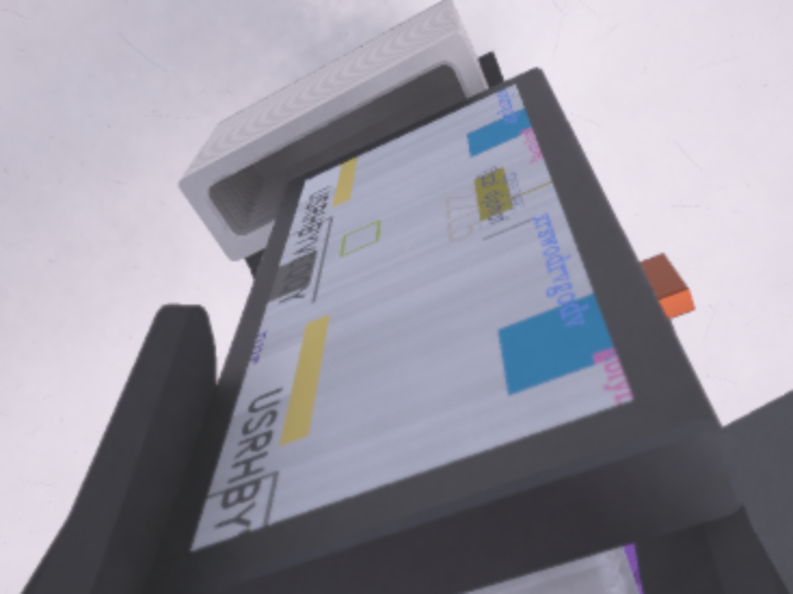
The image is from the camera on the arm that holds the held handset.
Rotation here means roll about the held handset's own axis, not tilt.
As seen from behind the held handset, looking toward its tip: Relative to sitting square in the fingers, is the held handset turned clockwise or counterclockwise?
Counterclockwise
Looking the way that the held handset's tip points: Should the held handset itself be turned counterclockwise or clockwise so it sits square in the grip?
Clockwise
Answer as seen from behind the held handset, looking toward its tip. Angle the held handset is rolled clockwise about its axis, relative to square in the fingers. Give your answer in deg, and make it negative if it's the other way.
-26
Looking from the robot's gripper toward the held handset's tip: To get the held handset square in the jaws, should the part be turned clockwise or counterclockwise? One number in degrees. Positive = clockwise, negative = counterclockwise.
26
